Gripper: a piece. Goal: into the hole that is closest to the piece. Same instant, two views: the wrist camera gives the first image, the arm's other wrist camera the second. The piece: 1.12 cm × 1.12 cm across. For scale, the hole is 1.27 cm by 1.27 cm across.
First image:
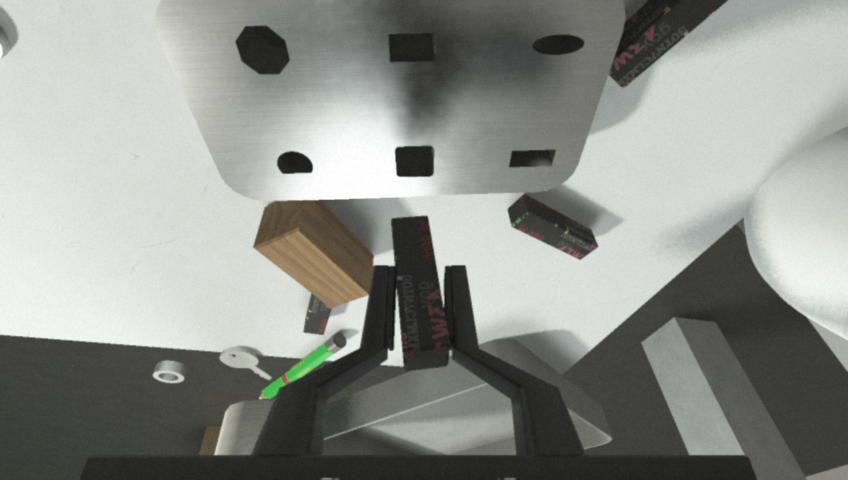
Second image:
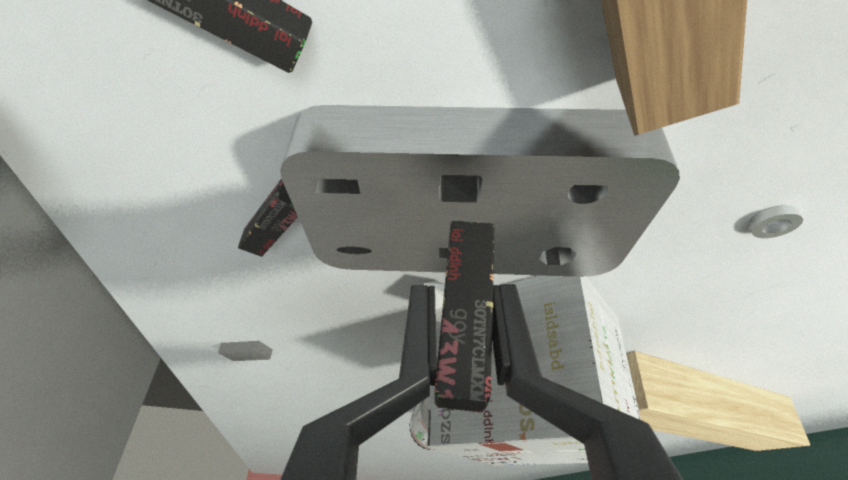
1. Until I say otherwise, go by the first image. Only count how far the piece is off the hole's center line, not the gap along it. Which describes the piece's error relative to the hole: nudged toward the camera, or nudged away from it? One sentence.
It's nudged away from the camera.

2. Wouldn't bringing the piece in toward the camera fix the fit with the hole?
Yes

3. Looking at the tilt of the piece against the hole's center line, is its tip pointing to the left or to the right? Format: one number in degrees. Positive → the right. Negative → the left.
-3.8

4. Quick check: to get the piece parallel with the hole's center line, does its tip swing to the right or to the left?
right
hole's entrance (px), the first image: (414,162)
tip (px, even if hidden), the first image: (409,227)
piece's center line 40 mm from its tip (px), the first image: (424,345)
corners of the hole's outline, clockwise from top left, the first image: (394,146), (434,145), (433,176), (396,177)
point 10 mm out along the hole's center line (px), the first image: (415,182)
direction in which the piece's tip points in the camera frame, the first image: [-0.11, -0.74, 0.66]
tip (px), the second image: (471,232)
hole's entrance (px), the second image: (460,189)
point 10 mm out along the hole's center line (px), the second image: (460,215)
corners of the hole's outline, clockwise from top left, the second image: (439,174), (483,175), (479,202), (439,201)
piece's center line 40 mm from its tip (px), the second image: (461,386)
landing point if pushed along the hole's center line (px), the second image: (469,171)
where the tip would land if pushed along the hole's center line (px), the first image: (408,181)

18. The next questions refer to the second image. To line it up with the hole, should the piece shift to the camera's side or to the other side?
the other side

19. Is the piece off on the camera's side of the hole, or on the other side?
the camera's side
